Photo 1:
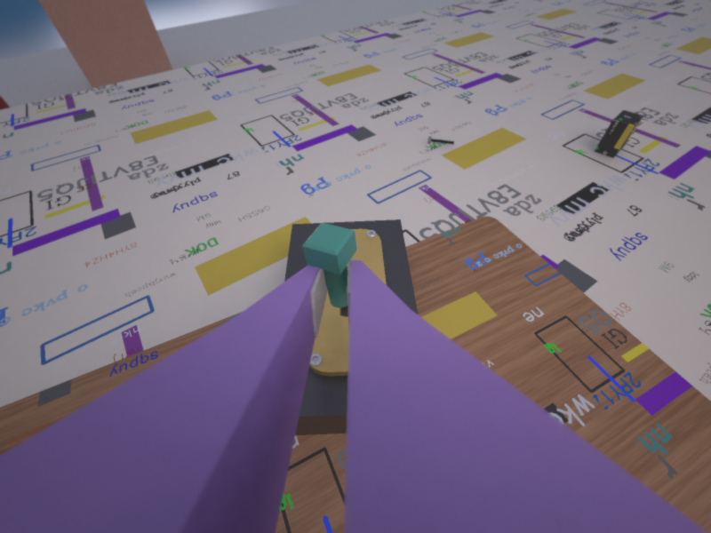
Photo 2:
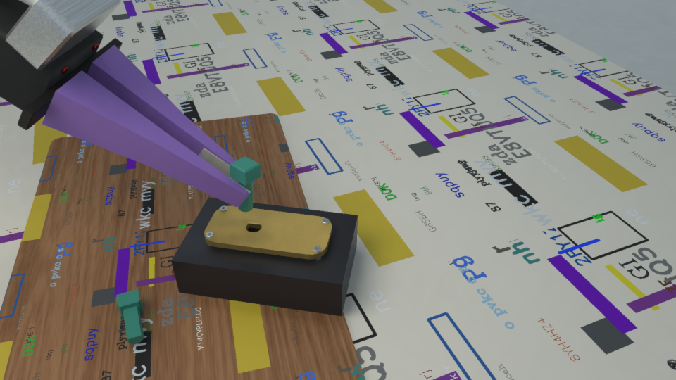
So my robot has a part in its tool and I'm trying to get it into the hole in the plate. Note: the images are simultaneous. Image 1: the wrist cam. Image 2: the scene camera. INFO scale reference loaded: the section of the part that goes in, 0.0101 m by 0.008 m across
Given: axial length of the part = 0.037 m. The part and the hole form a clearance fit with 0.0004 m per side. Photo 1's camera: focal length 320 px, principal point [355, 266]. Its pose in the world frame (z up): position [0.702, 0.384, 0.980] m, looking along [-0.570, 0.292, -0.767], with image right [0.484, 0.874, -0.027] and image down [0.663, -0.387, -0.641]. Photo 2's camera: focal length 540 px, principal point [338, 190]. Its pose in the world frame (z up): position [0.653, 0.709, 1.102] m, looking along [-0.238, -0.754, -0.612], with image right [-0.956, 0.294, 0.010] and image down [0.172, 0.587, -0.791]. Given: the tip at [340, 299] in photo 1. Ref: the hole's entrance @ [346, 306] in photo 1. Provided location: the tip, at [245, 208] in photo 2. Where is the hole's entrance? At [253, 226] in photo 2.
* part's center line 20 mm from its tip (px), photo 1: [334, 268]
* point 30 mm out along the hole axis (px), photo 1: [343, 267]
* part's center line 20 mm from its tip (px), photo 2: [245, 184]
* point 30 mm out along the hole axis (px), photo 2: [250, 193]
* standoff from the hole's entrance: 14.2 mm
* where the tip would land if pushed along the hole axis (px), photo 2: [247, 223]
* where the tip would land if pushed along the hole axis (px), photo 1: [342, 316]

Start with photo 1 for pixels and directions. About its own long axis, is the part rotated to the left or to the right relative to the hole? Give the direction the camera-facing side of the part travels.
left

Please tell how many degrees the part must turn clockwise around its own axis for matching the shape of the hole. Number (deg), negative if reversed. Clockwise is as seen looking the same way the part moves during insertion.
-27.4

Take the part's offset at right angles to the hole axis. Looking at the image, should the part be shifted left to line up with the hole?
No

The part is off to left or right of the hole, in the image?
Left

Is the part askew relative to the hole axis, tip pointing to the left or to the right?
right

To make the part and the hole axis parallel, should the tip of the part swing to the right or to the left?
left

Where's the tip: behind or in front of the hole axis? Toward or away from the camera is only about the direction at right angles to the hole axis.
in front

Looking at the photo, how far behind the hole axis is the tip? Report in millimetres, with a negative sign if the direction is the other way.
-5.2

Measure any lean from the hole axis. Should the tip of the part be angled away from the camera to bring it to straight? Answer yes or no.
yes

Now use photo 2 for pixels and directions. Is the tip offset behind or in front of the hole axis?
behind

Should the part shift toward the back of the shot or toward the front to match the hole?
Toward the front

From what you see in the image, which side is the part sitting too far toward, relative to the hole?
The left

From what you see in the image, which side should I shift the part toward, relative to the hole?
The right
